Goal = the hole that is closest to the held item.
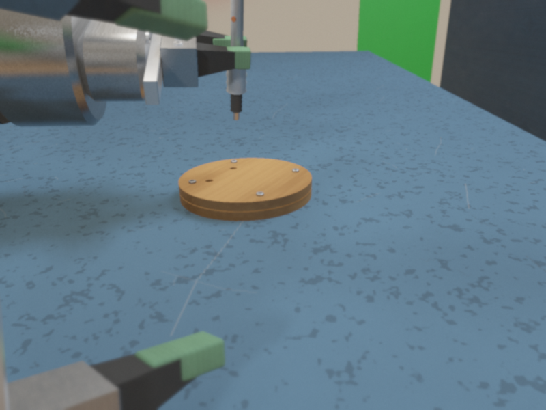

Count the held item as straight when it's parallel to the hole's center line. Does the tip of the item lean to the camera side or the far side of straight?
It leans to the far side, by 16°.
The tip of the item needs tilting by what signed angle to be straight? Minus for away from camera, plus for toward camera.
+16°
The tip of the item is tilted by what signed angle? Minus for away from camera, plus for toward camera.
-16°
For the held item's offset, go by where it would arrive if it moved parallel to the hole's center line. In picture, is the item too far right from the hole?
Yes
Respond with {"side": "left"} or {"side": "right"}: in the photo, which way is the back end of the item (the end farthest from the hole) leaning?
{"side": "right"}
